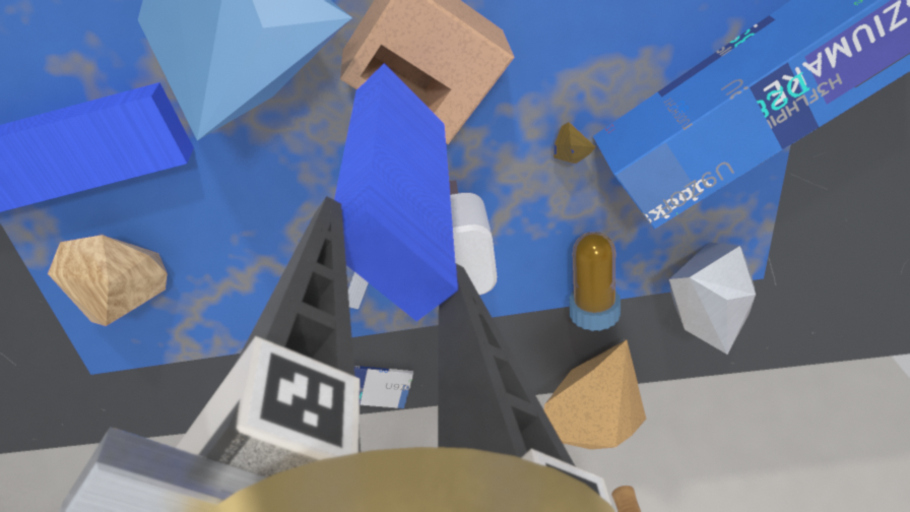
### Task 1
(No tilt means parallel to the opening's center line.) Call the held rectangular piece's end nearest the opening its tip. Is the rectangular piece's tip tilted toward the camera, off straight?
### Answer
No.
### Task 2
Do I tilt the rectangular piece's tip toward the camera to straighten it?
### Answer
Yes.
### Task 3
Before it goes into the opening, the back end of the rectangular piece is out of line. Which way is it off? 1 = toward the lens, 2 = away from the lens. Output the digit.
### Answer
1
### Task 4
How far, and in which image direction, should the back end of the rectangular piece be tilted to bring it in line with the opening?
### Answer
3° to the right
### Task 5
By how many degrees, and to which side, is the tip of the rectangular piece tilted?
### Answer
3° to the right
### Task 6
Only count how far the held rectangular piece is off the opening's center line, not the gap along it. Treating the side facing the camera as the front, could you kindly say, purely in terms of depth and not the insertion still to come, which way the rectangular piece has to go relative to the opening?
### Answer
Toward the front
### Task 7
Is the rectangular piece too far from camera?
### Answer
Yes
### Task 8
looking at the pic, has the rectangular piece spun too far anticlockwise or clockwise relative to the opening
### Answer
clockwise
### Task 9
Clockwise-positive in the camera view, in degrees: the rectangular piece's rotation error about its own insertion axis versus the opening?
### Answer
12°
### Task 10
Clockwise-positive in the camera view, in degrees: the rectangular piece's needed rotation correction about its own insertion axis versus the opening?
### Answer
-12°
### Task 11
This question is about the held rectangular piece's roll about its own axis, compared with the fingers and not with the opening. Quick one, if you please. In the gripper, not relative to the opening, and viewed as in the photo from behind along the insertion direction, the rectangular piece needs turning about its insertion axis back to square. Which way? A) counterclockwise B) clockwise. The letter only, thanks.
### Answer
A
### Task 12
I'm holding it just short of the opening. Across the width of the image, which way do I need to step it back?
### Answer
To the right.
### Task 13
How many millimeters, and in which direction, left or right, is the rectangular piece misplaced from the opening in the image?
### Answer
3 mm, left
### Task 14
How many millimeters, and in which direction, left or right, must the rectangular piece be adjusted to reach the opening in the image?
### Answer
3 mm, right
